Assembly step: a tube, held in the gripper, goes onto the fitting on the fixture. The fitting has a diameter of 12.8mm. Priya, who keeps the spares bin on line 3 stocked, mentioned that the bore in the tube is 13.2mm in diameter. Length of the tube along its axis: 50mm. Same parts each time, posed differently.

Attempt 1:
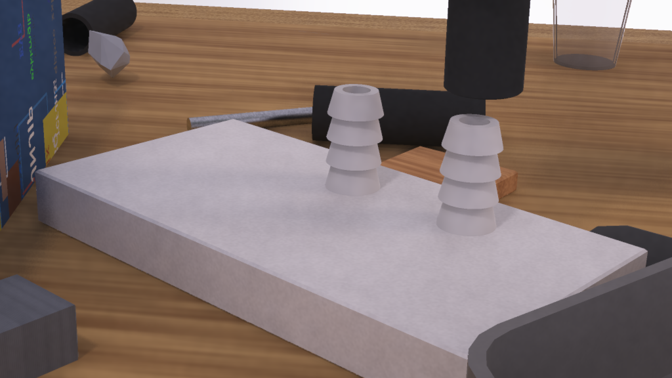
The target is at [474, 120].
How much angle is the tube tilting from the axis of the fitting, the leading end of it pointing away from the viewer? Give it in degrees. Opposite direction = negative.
2

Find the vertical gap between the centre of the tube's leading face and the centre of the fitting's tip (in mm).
5 mm

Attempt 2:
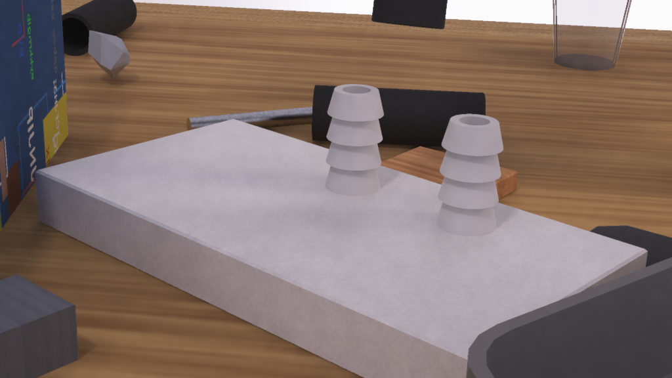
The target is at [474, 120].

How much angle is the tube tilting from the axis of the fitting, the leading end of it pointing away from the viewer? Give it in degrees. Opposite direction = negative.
-11

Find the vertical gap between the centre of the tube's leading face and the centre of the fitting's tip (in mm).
13 mm

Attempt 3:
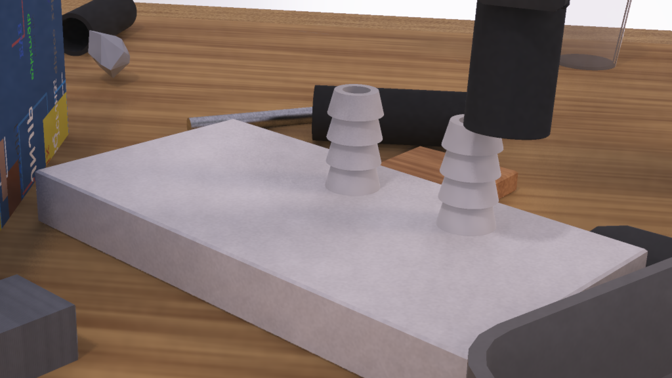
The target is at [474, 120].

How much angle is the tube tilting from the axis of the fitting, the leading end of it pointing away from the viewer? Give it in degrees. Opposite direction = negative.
-6

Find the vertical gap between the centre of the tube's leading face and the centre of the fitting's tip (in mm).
2 mm

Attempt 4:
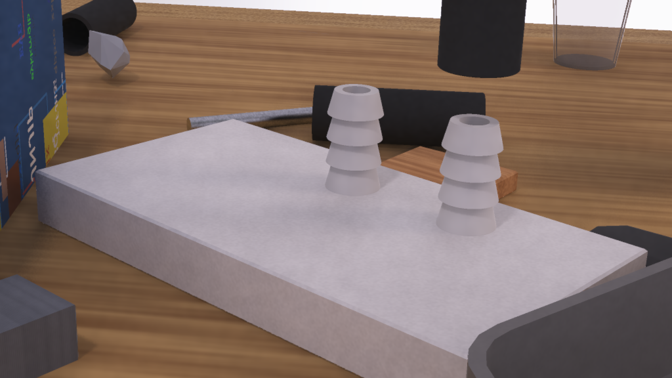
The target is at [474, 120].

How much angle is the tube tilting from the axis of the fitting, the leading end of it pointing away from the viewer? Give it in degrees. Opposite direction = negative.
0

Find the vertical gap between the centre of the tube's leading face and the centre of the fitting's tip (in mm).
11 mm

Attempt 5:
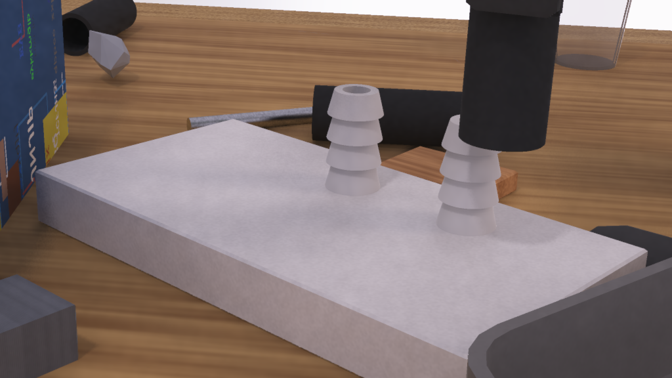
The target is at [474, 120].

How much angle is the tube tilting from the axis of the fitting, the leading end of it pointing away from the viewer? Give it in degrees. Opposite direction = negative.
-2

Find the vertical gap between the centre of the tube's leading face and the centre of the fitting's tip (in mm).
0 mm

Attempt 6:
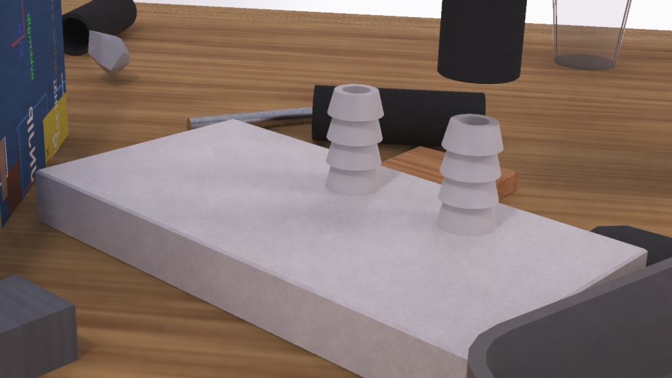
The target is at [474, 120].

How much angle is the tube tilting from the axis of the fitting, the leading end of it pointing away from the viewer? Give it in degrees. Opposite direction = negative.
0

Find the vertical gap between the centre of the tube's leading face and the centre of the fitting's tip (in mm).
10 mm

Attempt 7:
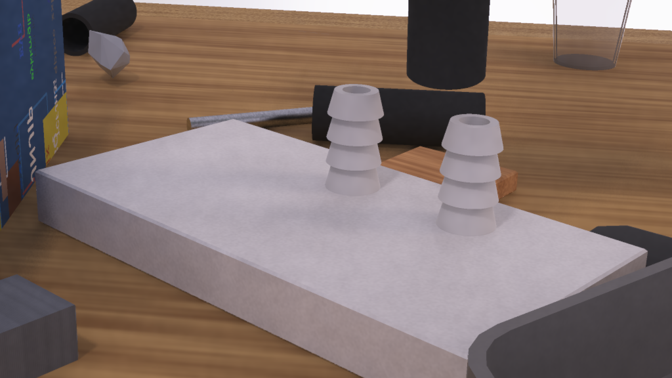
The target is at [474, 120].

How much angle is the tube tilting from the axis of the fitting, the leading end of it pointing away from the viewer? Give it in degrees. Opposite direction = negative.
8

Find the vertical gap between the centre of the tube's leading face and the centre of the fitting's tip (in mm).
7 mm

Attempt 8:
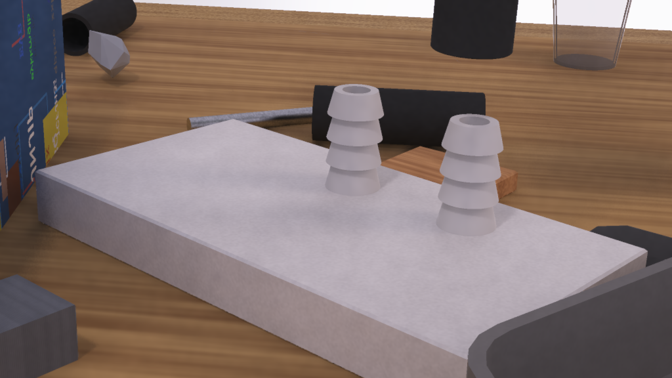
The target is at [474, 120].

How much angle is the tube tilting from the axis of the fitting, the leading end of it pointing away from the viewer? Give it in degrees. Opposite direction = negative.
1

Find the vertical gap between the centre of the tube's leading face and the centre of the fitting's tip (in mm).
14 mm
